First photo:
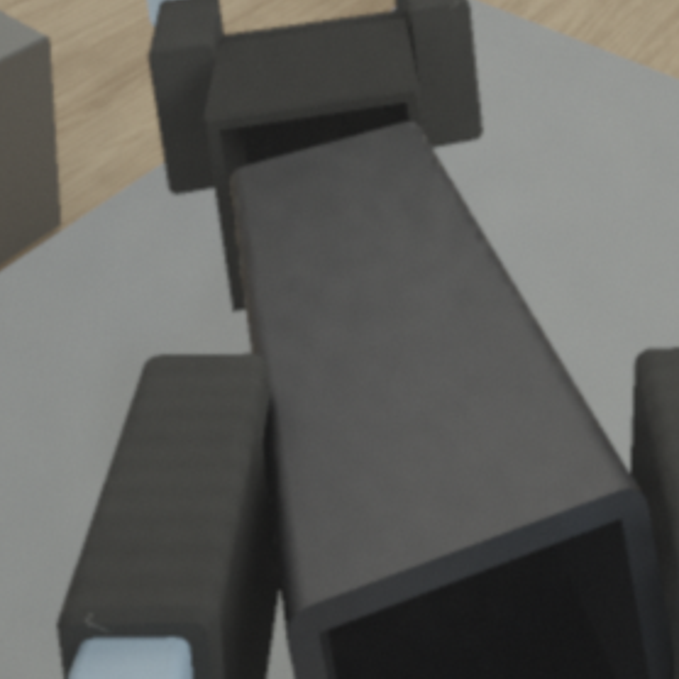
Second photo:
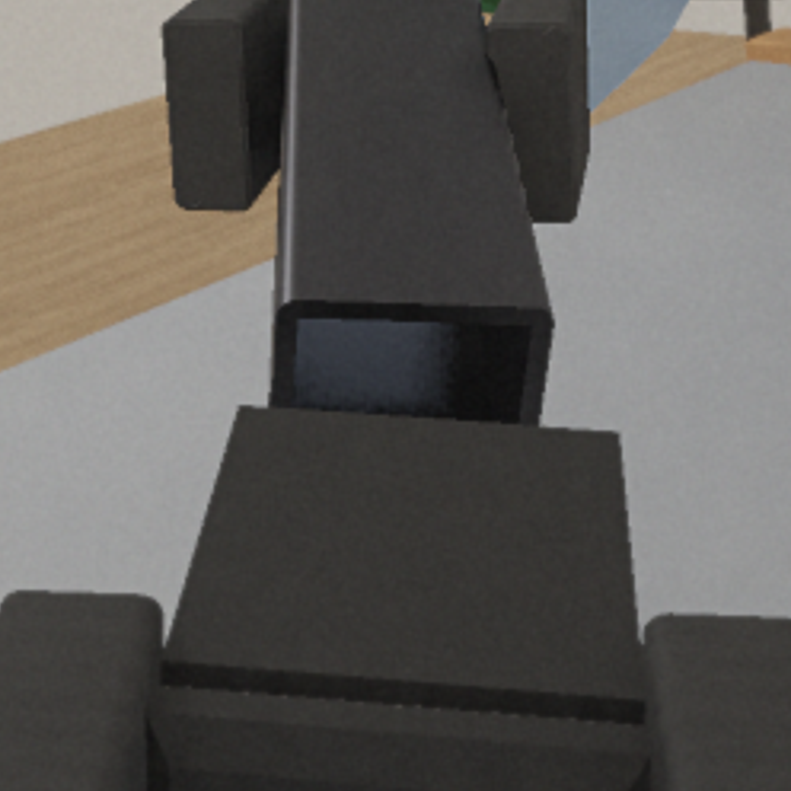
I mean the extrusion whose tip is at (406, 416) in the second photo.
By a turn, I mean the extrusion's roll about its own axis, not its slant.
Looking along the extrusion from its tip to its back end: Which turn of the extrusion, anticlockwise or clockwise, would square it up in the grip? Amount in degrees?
9.8° anticlockwise
